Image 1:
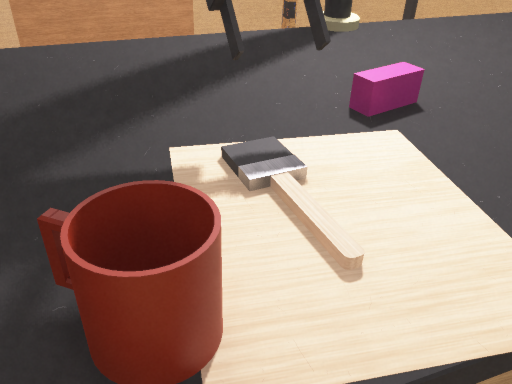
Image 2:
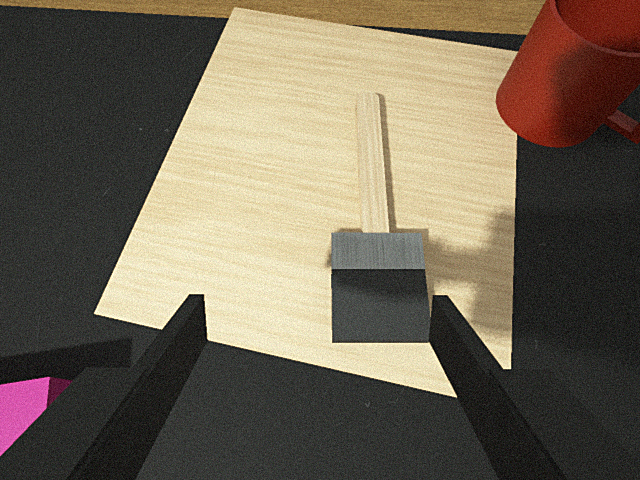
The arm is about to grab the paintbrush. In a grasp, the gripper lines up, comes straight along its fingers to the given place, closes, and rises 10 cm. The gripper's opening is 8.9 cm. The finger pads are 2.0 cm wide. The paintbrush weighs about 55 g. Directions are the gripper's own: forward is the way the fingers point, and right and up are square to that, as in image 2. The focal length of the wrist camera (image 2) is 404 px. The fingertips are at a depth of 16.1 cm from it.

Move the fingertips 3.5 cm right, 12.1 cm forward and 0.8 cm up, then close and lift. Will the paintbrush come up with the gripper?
Yes
